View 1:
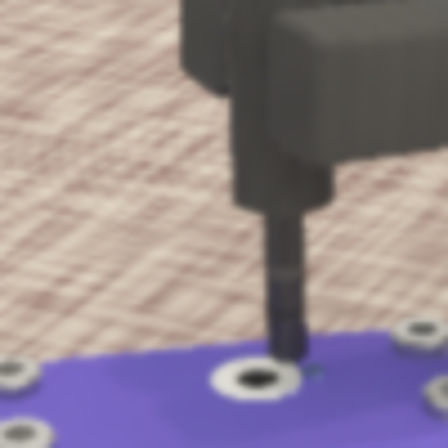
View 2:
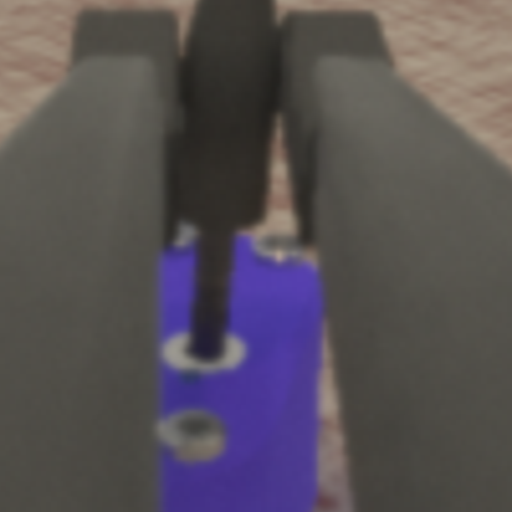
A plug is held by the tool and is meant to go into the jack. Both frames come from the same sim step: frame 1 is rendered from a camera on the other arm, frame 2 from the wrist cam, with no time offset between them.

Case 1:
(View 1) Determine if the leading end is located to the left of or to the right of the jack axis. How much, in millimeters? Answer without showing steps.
Right, 2.5 mm
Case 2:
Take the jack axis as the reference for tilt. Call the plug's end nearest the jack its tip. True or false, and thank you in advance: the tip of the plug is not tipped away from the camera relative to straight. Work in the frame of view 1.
True
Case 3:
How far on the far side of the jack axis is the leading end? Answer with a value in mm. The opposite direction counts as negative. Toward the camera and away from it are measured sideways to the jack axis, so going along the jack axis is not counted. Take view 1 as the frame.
1.4
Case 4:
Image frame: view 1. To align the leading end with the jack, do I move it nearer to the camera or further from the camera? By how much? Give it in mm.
Nearer, 1.4 mm
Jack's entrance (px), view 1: [257, 379]
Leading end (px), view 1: [287, 359]
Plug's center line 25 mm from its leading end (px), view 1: [279, 66]
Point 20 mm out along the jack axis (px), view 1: [251, 151]
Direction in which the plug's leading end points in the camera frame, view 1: [0.01, 0.96, 0.28]
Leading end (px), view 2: [206, 357]
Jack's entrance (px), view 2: [203, 351]
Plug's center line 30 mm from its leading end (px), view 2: [233, 33]
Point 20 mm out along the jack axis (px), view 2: [207, 142]
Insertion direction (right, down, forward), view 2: [-0.06, 0.95, 0.29]
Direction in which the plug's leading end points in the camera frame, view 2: [-0.12, 0.95, 0.30]
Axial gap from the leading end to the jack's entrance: 1.0 mm
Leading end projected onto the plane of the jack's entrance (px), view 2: [206, 367]
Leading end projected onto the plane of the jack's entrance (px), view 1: [287, 370]
